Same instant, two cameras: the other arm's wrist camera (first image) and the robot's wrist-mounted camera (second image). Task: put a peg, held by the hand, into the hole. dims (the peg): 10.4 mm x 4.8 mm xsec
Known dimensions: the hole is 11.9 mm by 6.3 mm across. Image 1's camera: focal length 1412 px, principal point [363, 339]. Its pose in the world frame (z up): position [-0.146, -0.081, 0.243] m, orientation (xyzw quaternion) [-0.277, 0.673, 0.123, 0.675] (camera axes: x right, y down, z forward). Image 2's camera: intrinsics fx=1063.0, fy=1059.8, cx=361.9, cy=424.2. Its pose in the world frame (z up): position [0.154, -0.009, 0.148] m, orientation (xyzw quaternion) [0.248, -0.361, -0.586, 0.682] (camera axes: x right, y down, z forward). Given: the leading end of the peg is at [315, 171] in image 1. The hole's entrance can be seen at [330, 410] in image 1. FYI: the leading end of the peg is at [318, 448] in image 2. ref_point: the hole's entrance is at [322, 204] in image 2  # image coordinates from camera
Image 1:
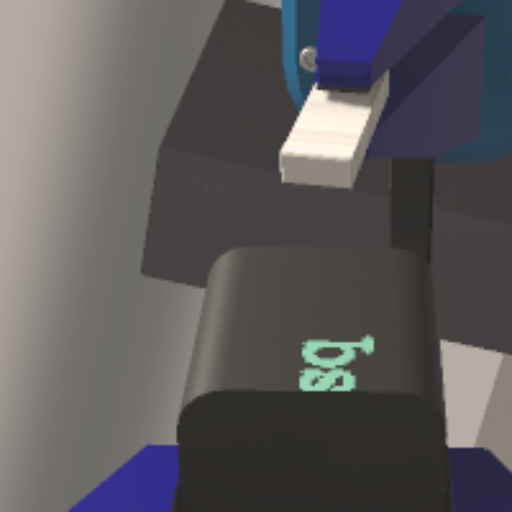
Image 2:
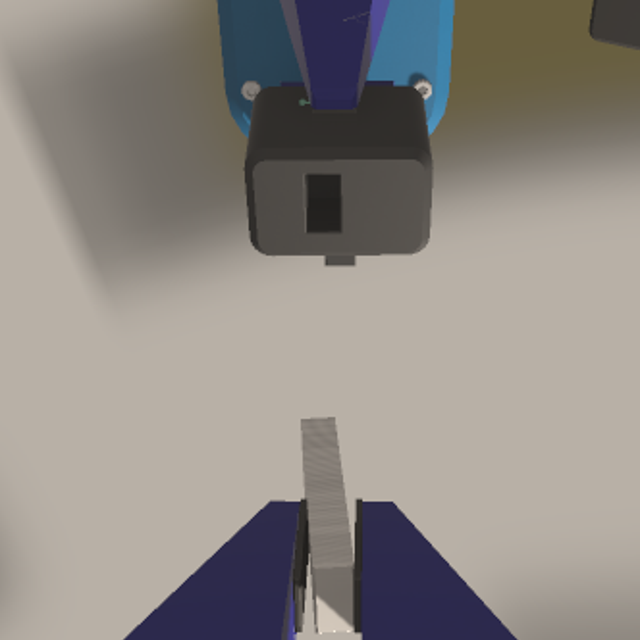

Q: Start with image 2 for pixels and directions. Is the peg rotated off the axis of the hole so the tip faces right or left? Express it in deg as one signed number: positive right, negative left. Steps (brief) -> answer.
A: Tip at [318, 448]
30 mm back along its center line: [332, 583]
If it were straight, that would be at [315, 615]
The difference has a component of 16.6 px right
At about 8.31 px/mm, that's 16.6 / 8.31 = 2.0 mm
Its tail end leans asin(2.0 / 30) = 4° that way, so its tip points left
Answer: -4

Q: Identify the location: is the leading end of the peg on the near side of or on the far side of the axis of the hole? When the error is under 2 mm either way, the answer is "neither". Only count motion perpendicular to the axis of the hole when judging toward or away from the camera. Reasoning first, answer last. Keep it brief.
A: Image 2: tip at [318, 448], hole at [322, 204]
Image 1: tip at [315, 171], hole at [330, 410]
Let g be the gap along the axis, d the offset away from image 2's camera, and s the offset to the right in image 2
s ≈ 0.2 mm
In image 2 it looks 34.2 mm out along the axis: 0.5 g + 0.87 d = 34.2
In image 1 it looks 34.1 mm out along the axis: 0.55 g - 0.07 d + 0.83 s = 34.1
Solving: g = 62.2 mm, d = 3.6 mm
Answer: Far side

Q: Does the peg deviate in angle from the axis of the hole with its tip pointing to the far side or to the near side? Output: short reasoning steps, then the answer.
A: Tip at [318, 448]
30 mm back along its center line: [332, 583]
If it were straight, that would be at [315, 615]
The difference has a component of 28.2 px to the near side
At about 5.28 px/mm, that's 28.2 / 5.28 = 5.3 mm
Its tail end leans asin(5.3 / 30) = 10° that way, so its tip points to the far side
Answer: Far side
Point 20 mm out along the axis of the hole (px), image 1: [335, 317]
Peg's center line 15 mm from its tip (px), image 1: [336, 125]
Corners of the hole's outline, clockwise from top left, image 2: [304, 175], [339, 175], [340, 232], [306, 232]
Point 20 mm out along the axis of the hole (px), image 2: [321, 264]
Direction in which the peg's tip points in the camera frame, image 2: [-0.09, -0.52, 0.85]
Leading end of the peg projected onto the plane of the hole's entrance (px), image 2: [323, 222]
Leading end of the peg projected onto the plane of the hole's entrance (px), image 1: [294, 410]
